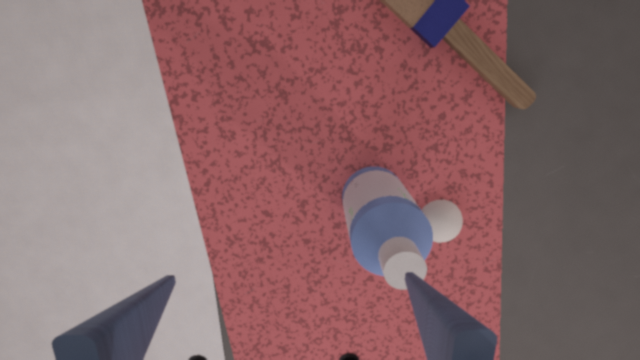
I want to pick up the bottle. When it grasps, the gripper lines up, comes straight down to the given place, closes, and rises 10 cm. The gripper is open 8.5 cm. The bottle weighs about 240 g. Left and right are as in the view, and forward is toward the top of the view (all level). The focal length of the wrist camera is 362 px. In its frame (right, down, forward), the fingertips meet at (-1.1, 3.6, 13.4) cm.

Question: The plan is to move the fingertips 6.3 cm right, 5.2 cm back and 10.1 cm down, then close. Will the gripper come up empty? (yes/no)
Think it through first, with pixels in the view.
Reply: Open fingertips: (332, 261) and (456, 259)
Their height above the table: 12.6 cm
Way in: clear.
The fingers overlap it by 1.4 cm from their tips.
Width at the pads: 2.7 cm
Once gripped, the pads press on it head-on.
Weight: about 240 g
Center of mass: (382, 219), 0.2 cm horizontally from the middle of where it's gripped
The pads can hold that.
Answer: no

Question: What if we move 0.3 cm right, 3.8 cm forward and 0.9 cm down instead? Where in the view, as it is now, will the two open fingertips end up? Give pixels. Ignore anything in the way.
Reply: (181, 173) and (415, 171)

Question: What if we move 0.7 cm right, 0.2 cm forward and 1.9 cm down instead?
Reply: (209, 250) and (412, 247)

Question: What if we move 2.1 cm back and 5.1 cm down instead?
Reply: (216, 258) and (379, 256)

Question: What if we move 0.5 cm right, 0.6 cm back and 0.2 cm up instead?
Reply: (188, 297) and (417, 295)
